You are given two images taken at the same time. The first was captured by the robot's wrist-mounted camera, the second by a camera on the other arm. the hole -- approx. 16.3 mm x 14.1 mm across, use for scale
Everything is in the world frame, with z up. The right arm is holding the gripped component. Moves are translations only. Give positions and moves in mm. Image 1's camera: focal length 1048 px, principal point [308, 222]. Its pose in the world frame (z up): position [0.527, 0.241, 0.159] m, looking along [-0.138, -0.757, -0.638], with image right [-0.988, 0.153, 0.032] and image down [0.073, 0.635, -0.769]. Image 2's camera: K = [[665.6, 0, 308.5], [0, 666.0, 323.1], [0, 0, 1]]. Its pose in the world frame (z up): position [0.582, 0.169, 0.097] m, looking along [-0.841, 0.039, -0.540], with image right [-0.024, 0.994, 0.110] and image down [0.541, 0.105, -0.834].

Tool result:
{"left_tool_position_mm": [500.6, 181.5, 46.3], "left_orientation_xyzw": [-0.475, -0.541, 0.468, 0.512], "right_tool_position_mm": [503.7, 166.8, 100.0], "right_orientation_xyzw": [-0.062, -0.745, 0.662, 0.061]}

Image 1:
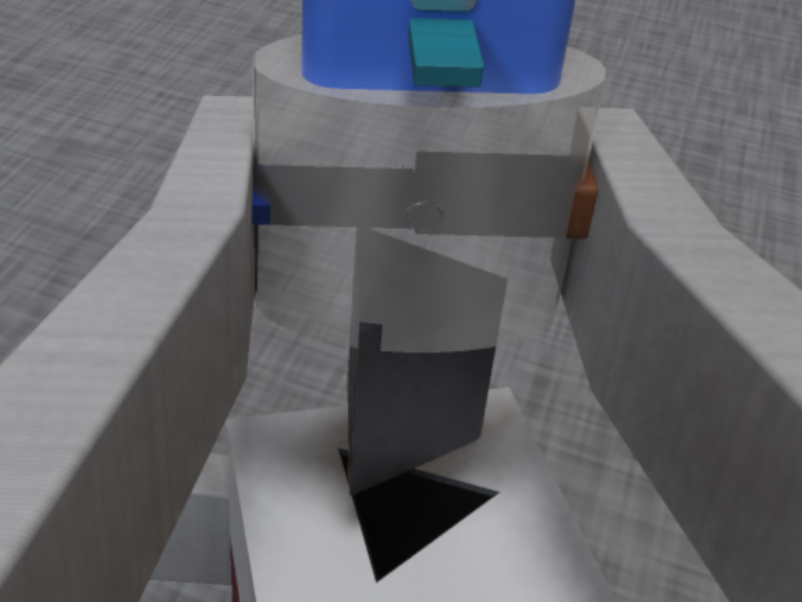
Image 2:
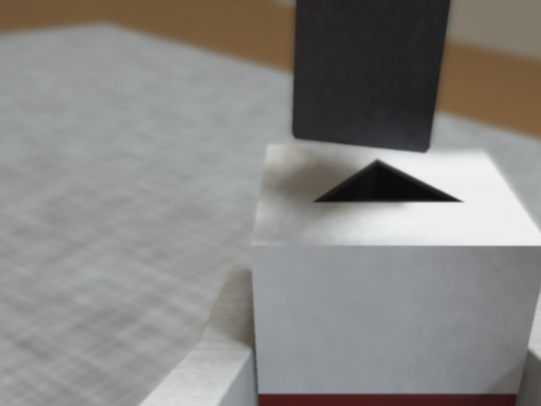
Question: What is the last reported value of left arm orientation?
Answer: [-0.475, -0.541, 0.468, 0.512]
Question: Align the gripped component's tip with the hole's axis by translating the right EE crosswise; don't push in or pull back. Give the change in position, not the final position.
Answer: [-1.1, 2.8, 0.3]
